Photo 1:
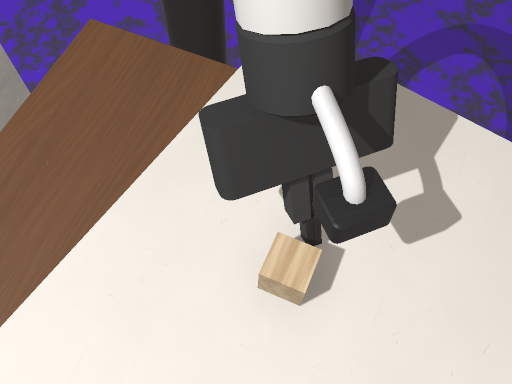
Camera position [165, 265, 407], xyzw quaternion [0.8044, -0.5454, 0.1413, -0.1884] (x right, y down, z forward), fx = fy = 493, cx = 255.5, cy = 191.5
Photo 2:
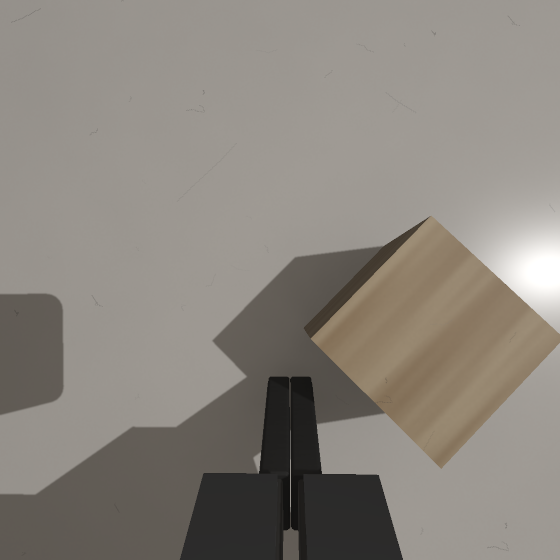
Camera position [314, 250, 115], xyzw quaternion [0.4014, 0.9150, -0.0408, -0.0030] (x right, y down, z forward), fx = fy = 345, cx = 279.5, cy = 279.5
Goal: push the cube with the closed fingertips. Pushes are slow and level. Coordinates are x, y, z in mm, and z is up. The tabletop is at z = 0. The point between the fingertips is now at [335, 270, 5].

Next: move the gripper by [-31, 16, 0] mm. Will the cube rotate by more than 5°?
Yes.

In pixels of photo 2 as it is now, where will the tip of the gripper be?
[395, 361]

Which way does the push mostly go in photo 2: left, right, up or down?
right

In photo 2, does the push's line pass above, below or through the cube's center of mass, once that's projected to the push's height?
Below it

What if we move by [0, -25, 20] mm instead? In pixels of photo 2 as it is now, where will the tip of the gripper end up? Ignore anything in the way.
[219, 352]
